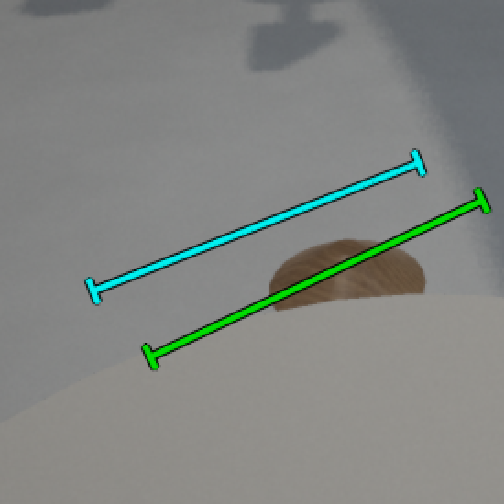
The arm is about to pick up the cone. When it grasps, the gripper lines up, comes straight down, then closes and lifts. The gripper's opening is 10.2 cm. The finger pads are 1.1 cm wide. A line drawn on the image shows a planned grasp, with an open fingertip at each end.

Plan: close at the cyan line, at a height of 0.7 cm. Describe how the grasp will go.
The fingers miss it, and close on air.
